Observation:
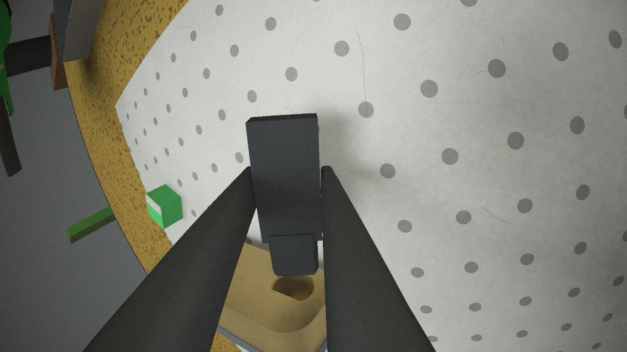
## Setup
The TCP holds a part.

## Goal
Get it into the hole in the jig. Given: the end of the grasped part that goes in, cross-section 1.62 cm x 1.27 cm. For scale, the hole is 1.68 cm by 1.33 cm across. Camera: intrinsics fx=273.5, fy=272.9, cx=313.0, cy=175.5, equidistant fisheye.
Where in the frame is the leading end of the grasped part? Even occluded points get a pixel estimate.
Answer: (295, 267)
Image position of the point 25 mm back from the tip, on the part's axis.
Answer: (289, 206)
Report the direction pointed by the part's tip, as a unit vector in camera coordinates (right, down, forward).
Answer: [0.04, 0.92, 0.39]
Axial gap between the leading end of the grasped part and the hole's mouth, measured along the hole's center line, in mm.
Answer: 15 mm
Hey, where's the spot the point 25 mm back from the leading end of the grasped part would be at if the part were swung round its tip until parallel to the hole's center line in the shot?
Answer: (287, 205)
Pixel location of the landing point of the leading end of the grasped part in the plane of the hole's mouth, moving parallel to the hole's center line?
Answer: (299, 295)
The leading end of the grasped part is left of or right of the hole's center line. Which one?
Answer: Right
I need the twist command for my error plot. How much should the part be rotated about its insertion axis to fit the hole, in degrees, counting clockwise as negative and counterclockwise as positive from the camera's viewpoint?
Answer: -32°
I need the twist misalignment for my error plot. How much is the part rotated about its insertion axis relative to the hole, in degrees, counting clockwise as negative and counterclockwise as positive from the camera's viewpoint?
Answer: 32°
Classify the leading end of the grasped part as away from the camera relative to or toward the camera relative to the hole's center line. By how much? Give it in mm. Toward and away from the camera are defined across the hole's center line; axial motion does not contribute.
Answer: 6 mm toward
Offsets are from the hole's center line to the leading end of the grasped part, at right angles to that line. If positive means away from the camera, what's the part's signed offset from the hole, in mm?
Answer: -6 mm
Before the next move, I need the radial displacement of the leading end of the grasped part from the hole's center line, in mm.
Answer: 6
